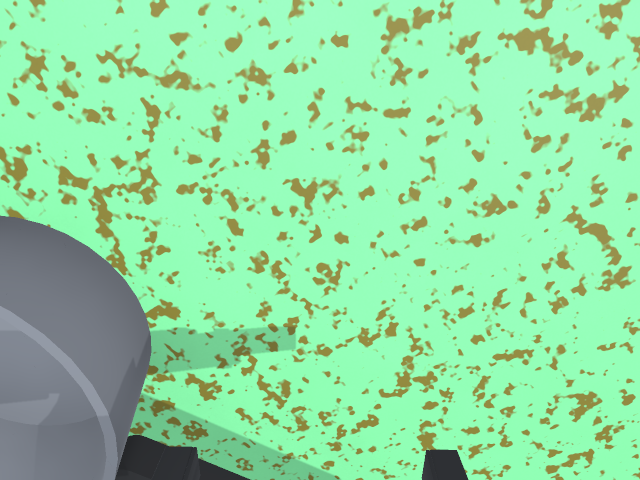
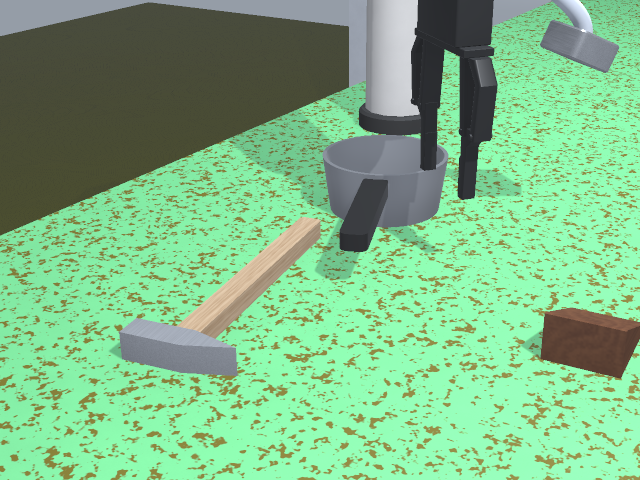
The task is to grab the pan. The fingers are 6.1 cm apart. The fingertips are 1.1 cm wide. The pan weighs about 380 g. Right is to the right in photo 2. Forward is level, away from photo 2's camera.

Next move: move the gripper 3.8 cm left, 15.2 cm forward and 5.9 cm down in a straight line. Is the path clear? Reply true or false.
false
